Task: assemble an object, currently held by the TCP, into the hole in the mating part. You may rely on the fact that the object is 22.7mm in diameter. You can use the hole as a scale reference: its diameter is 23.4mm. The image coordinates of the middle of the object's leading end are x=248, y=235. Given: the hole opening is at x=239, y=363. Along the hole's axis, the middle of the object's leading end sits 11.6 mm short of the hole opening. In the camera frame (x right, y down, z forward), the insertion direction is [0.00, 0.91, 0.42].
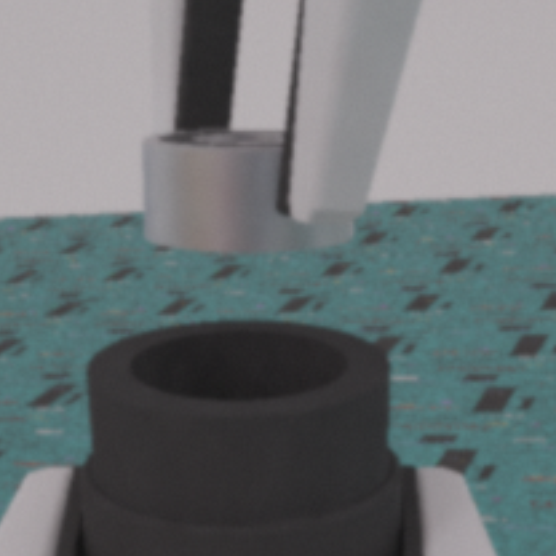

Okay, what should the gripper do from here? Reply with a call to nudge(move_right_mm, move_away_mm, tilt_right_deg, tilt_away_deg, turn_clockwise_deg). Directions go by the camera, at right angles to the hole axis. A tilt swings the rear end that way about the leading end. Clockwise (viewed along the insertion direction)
nudge(-1.3, -9.2, -1, -4, 0)
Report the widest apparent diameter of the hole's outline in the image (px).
218 px
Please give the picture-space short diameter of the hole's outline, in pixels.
70 px
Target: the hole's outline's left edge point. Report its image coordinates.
x=129, y=365
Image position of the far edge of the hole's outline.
x=238, y=330
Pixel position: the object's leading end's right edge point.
x=351, y=235
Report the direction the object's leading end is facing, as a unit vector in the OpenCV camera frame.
[-0.01, 0.94, 0.35]
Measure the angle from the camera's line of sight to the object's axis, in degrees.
81.1°
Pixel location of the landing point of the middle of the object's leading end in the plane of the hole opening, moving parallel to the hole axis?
x=250, y=337
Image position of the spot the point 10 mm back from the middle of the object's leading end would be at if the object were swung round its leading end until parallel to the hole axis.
x=246, y=141
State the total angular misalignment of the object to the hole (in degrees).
4.5°
